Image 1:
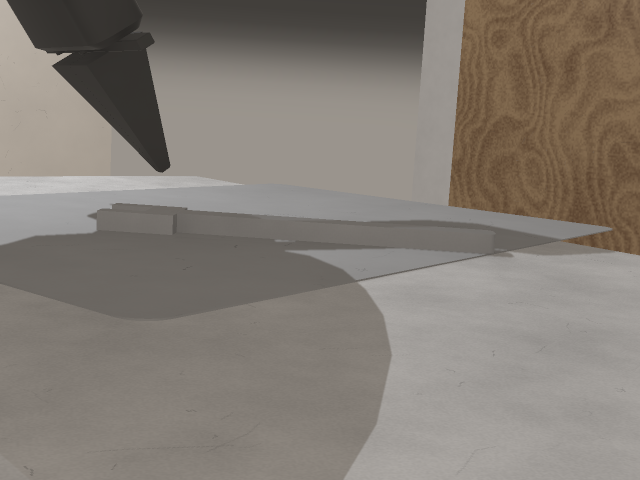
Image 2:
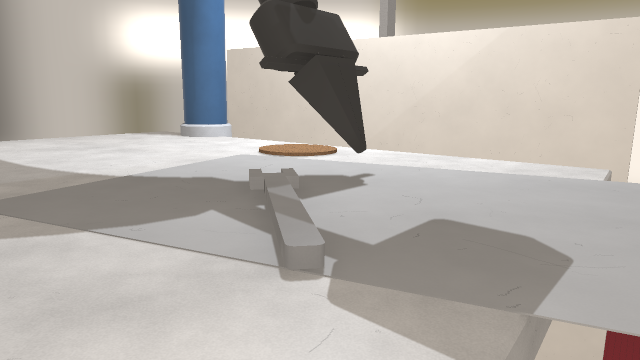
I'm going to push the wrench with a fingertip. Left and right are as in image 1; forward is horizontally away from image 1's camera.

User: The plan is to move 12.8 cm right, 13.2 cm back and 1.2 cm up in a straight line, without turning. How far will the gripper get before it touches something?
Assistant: All the way
